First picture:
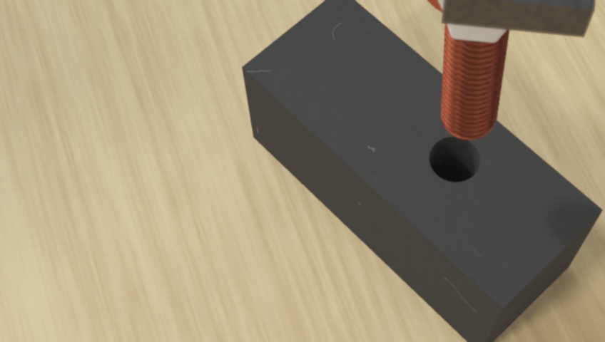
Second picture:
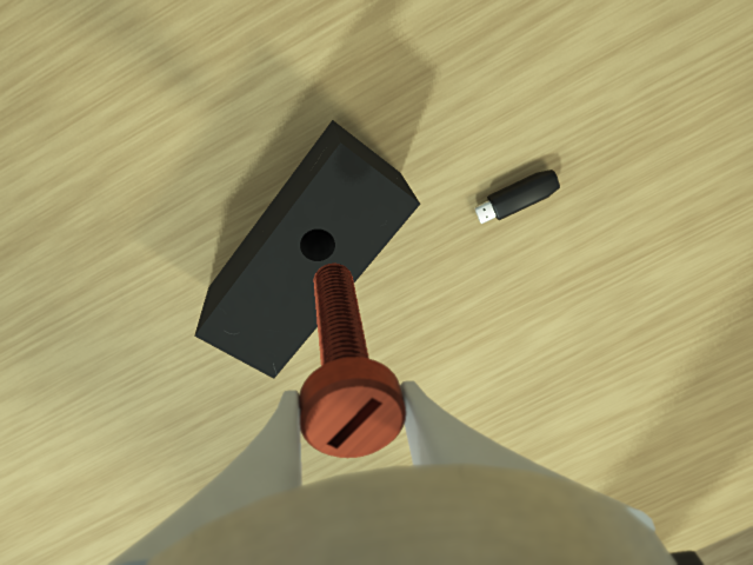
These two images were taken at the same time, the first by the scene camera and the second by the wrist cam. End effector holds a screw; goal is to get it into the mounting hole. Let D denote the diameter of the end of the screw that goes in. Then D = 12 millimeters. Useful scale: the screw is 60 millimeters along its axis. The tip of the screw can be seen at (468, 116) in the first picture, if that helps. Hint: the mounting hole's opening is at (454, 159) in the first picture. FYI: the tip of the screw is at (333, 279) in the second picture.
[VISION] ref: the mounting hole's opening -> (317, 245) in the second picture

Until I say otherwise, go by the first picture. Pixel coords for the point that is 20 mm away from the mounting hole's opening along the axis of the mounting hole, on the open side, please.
(464, 119)

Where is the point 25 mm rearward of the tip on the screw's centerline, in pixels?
(474, 53)

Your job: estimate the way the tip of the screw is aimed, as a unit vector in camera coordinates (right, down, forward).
[0.10, 0.43, 0.90]

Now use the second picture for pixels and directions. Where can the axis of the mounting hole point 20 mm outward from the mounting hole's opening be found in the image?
(320, 270)

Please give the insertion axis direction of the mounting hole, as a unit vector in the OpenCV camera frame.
[-0.13, -0.45, 0.89]

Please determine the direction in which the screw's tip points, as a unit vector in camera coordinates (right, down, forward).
[-0.13, -0.51, 0.85]

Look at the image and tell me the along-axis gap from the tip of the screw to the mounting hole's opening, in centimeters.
2.79 cm

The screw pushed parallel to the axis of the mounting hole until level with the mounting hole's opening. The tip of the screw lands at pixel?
(327, 243)

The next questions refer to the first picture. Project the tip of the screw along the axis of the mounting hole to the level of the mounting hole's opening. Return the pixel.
(455, 172)

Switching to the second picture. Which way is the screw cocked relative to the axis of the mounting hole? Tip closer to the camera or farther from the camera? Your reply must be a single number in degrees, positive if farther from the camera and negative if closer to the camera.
-4

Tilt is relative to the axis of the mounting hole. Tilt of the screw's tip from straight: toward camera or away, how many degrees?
Toward, 4°

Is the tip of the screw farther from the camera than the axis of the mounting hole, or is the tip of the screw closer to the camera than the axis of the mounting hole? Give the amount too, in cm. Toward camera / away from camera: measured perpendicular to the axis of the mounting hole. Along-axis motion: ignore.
closer, 0.01 cm

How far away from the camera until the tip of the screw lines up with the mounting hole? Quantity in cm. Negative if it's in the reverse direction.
+0.01

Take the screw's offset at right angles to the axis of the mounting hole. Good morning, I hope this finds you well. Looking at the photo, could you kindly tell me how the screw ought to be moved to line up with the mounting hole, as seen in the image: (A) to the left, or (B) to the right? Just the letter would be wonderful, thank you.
A
